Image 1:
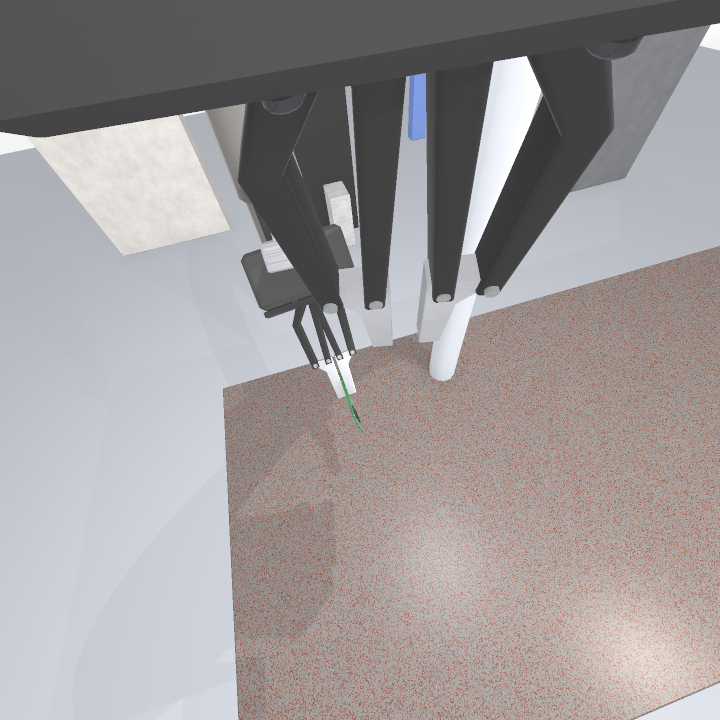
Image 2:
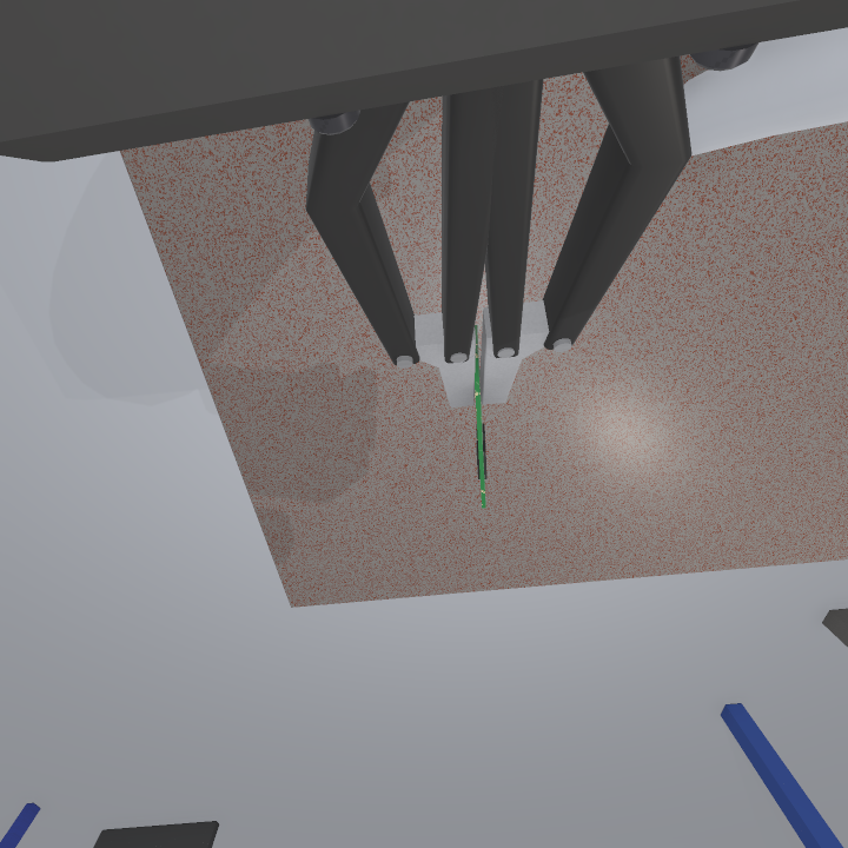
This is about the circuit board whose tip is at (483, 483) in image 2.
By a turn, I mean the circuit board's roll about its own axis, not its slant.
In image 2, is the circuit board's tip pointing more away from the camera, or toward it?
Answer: Away

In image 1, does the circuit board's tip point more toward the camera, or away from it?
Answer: Toward
